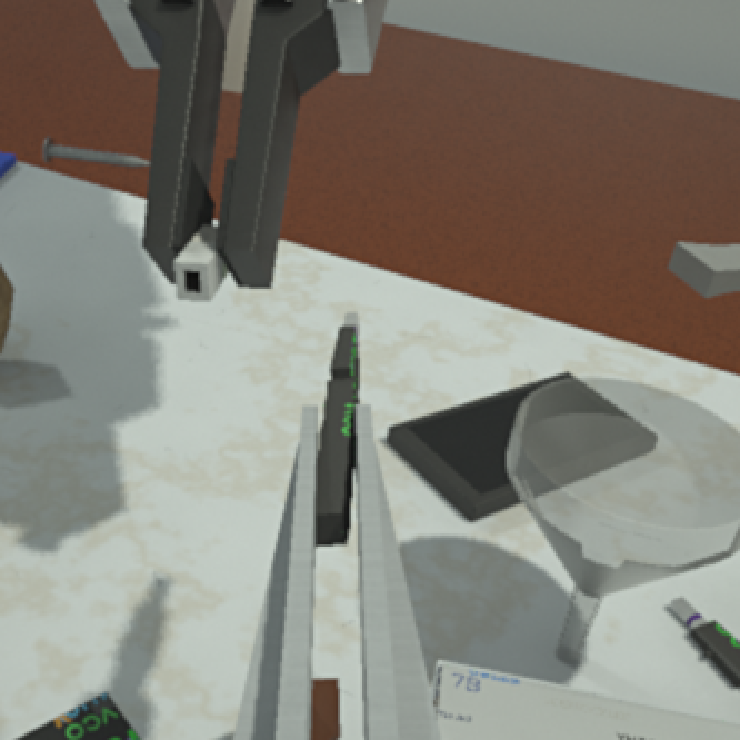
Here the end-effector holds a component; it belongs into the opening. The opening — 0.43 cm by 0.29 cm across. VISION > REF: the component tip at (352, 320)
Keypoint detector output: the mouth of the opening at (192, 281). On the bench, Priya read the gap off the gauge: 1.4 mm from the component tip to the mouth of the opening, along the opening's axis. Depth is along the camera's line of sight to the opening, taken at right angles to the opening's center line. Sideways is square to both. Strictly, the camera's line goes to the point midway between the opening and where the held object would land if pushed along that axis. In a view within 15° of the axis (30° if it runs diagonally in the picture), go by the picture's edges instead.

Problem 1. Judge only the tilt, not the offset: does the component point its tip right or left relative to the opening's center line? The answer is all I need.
Left
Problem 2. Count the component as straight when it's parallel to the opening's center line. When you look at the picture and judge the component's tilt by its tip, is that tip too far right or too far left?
The tip is too far left.
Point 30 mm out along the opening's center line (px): (146, 345)
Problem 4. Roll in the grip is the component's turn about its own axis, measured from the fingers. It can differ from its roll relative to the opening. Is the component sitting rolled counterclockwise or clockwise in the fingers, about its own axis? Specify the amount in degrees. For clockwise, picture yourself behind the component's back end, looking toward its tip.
Can't tell exactly from this view: somewhere between 14° clockwise and 16° counterclockwise. I'd look again from closer, or from another side.
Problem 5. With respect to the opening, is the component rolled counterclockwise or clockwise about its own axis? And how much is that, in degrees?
Hard to tell from this view: somewhere between 16° clockwise and 14° counterclockwise. A closer look or another angle would help.
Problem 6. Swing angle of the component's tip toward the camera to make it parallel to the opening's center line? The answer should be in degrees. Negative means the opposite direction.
-1
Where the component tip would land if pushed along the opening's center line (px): (353, 317)
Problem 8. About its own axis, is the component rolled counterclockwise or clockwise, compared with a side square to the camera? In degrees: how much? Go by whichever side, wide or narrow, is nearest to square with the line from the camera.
Can't tell exactly from this view: probably between 11° clockwise and 19° counterclockwise. I'd look again from closer, or from another side.
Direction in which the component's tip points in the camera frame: [0.06, -0.51, 0.86]
